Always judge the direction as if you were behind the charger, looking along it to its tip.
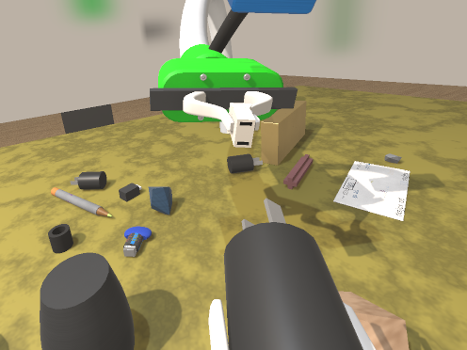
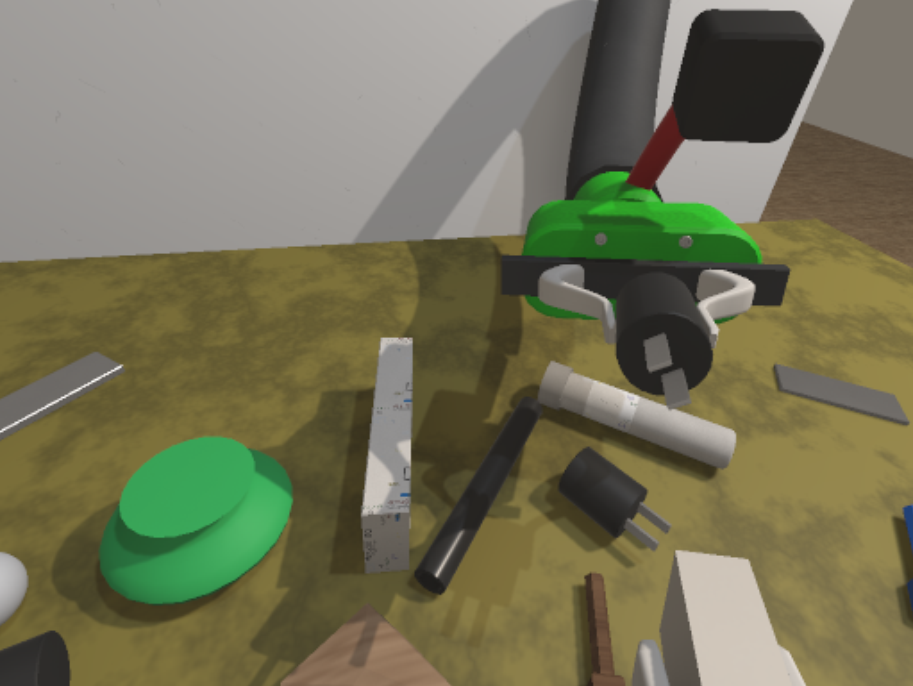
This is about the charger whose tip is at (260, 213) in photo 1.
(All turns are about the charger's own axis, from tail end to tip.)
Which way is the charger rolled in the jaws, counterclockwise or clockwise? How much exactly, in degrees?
30° clockwise
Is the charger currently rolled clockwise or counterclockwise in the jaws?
Clockwise
